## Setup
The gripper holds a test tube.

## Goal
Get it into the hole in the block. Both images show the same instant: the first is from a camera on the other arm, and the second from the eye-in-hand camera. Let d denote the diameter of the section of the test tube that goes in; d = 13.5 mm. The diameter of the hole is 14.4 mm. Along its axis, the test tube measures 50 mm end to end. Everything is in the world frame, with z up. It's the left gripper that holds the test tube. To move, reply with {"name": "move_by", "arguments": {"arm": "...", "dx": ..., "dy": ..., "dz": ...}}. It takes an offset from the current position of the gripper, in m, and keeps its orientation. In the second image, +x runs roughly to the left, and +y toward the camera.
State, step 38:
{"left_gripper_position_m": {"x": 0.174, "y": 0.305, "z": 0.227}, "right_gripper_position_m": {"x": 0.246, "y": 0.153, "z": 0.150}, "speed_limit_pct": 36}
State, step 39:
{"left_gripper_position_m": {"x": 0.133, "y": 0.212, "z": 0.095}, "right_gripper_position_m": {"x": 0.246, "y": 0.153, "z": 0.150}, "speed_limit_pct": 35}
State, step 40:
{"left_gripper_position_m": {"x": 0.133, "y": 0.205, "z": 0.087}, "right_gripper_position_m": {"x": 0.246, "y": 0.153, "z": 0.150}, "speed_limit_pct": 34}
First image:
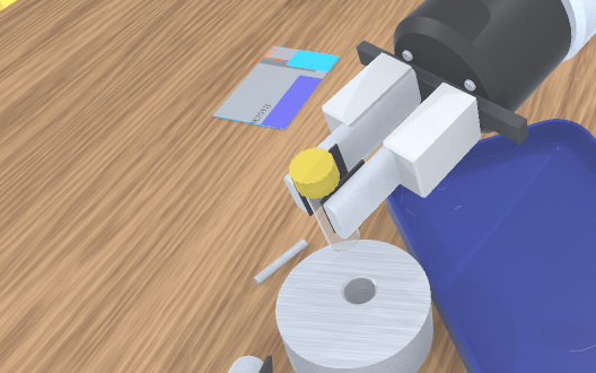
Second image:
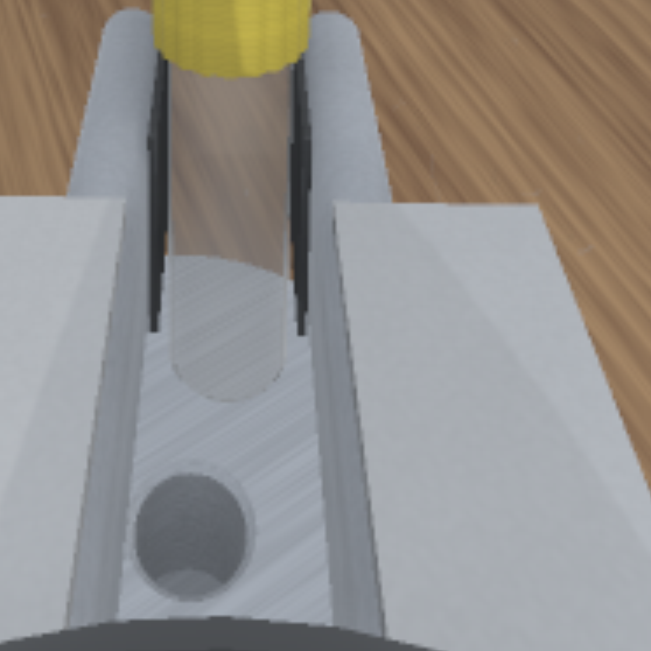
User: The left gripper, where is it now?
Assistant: {"x": 0.133, "y": 0.205, "z": 0.087}
